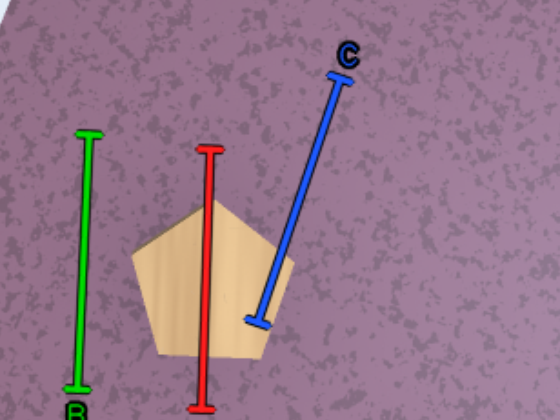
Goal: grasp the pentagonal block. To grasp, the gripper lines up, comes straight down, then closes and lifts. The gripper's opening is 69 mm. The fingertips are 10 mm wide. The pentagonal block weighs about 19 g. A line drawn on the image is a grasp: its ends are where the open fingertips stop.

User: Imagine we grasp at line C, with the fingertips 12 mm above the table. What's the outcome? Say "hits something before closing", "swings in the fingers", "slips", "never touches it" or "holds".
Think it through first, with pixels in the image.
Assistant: Open fingertips: (257, 322) and (340, 78)
Way in: a finger hits the pentagonal block at (251, 338).
Answer: hits something before closing
